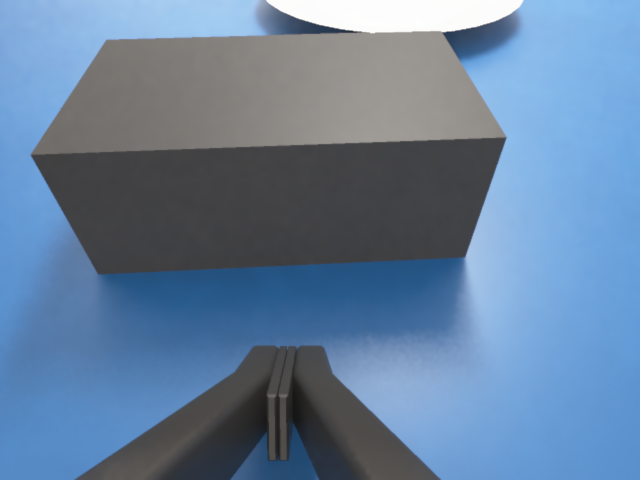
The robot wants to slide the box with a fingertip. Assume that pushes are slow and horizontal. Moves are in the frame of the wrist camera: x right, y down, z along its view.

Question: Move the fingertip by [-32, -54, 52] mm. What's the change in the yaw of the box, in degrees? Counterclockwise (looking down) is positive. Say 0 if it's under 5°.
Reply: -19

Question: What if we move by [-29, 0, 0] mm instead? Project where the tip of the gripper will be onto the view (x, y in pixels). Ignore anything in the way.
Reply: [191, 371]
